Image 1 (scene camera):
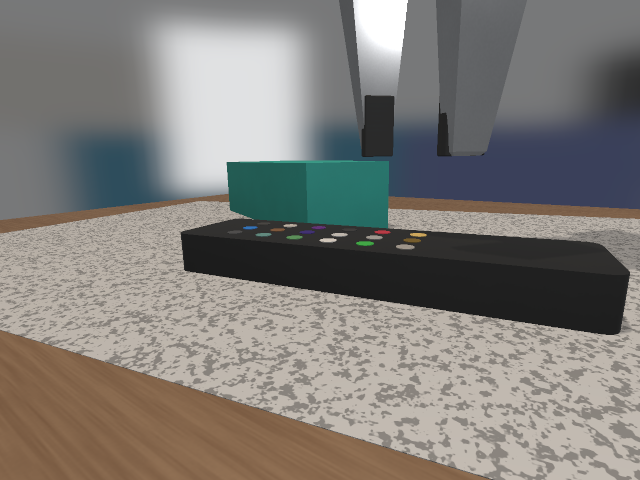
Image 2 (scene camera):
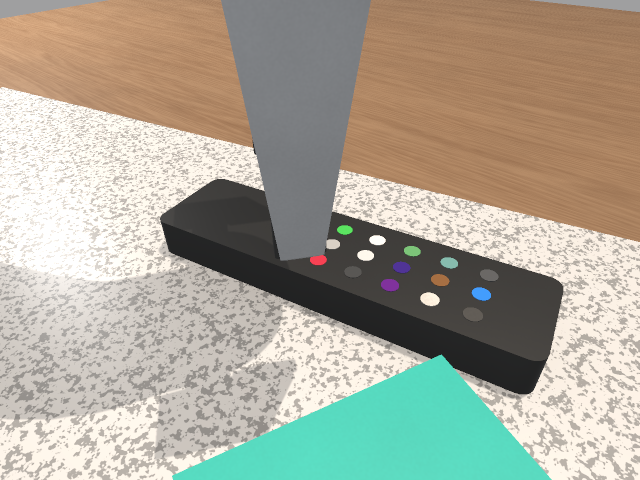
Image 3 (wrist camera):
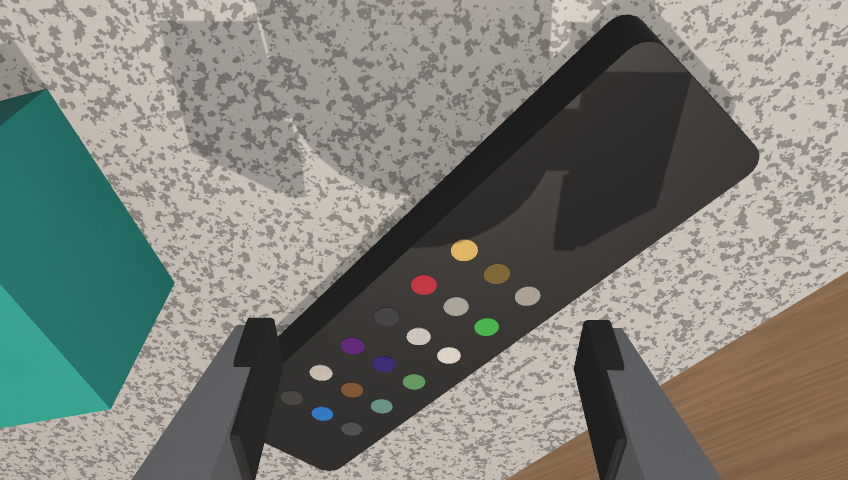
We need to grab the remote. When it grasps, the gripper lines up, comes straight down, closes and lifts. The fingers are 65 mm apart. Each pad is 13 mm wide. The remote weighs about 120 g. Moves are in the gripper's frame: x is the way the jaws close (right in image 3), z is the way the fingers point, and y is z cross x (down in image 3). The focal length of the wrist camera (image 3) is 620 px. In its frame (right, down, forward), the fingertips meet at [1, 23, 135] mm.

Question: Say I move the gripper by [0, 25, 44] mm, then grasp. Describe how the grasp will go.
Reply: A finger hits the remote on the way in.

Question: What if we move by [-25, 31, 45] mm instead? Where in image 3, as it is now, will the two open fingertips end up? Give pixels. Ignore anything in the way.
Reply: [242, 306] and [454, 307]

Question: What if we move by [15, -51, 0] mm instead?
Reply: [324, 129] and [711, 131]
